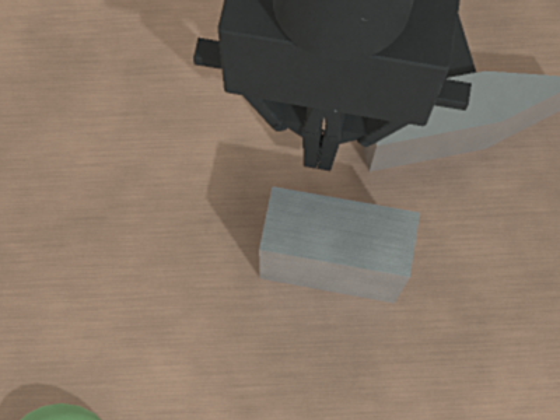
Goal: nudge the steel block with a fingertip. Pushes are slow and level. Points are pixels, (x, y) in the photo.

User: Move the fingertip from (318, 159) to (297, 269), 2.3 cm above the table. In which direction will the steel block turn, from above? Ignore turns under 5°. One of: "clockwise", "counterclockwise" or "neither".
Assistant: counterclockwise
